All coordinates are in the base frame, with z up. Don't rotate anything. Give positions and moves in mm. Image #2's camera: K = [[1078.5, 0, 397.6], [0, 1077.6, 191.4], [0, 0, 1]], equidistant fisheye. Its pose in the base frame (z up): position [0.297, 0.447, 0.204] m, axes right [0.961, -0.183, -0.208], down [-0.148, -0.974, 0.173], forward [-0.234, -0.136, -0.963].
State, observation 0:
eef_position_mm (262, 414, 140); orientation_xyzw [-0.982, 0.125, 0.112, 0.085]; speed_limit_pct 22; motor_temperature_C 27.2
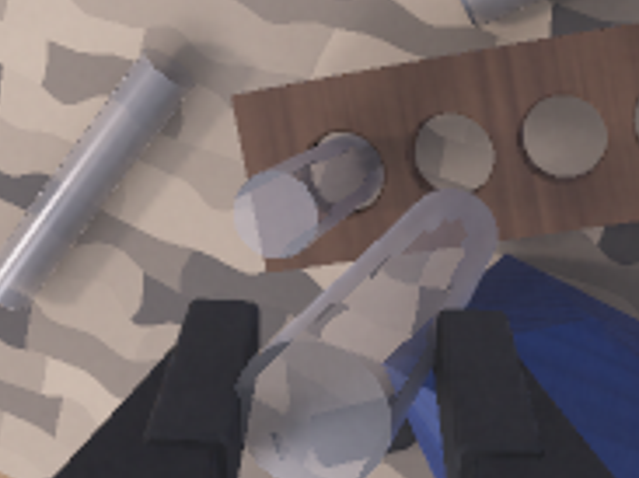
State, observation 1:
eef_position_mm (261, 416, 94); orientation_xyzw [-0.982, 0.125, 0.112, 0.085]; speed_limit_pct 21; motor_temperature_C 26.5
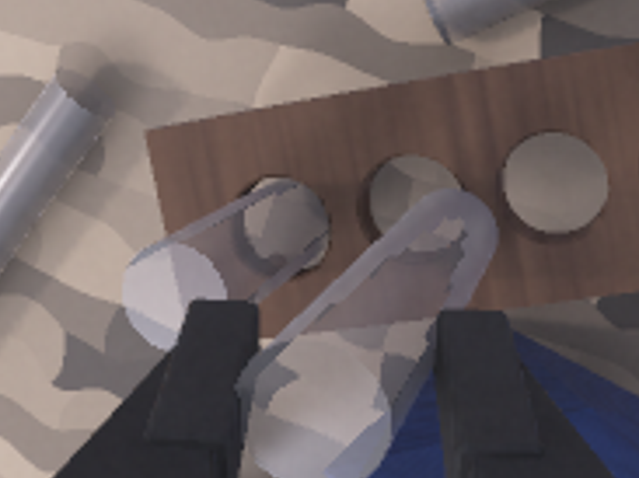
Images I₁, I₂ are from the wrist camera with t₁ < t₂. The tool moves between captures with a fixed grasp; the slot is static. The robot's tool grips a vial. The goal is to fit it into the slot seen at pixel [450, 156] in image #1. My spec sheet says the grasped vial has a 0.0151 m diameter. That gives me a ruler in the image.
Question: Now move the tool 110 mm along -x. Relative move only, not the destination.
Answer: (-110, 0, 0)
